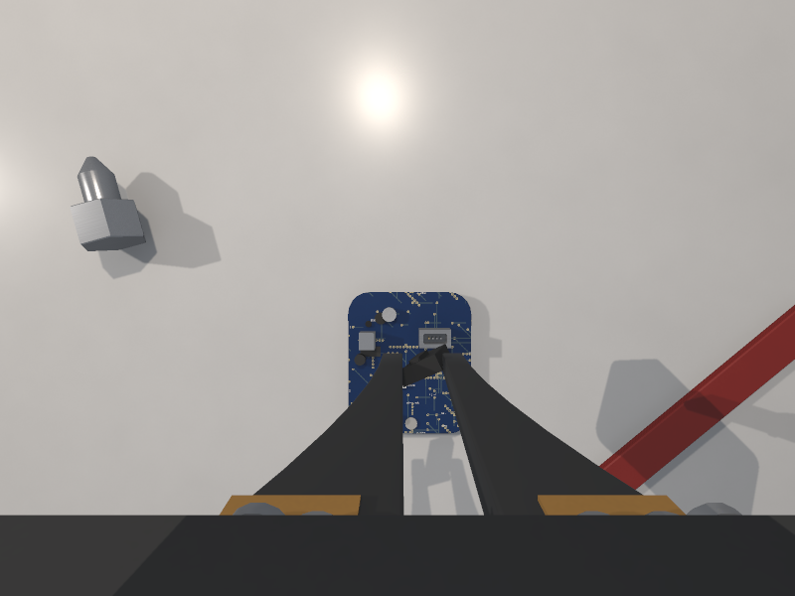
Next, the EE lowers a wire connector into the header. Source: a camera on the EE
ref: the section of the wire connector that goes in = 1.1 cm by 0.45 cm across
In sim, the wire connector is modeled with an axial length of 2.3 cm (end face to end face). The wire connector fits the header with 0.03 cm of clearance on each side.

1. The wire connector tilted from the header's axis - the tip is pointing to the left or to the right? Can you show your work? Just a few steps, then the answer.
Tip at [433, 356]
20 mm back along its center line: [421, 368]
If it were straight, that would be at [438, 367]
The difference has a component of 16.7 px to the left
At about 3.45 px/mm, that's 16.7 / 3.45 = 4.8 mm
Its tail end leans asin(4.8 / 20) = 14° that way, so its tip points to the right
Answer: Right
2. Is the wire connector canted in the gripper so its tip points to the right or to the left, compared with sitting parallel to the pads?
Right
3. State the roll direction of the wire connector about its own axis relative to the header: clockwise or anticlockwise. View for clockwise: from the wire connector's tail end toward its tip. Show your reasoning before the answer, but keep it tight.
Across its tip, its midline runs from [431, 350] to [436, 362]
Matched to the header, that would run from [433, 349] to [433, 362]
So it's rolled about 26° anticlockwise
Answer: Anticlockwise
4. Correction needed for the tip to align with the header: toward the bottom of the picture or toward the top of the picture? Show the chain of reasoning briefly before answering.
Tip at [433, 356], header at [435, 338]
Gap along the axis ≈ 64.9 mm
Pushed straight in, it lands at [425, 334]
Its miss has a component of 4.1 px toward the top of the picture
Scale that way ≈ 2.0 px/mm
Offset = 4.1 / 2.0 = 2.0 mm
Answer: Down
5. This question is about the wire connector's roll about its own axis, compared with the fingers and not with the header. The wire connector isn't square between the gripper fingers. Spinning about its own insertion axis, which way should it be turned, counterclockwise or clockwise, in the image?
clockwise
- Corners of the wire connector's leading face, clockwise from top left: [416, 356], [445, 343], [451, 355], [422, 368]
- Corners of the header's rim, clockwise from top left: [423, 333], [447, 333], [447, 344], [423, 344]
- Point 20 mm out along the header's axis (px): [438, 344]
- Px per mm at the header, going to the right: 2.0
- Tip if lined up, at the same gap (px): [448, 362]
